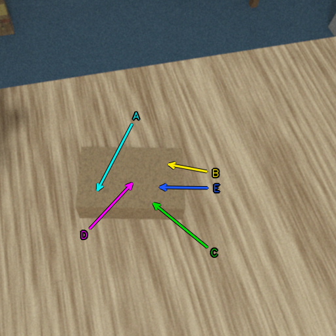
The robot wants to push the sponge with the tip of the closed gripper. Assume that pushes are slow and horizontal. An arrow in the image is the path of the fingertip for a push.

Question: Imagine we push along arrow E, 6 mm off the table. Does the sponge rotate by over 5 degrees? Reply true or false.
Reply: false
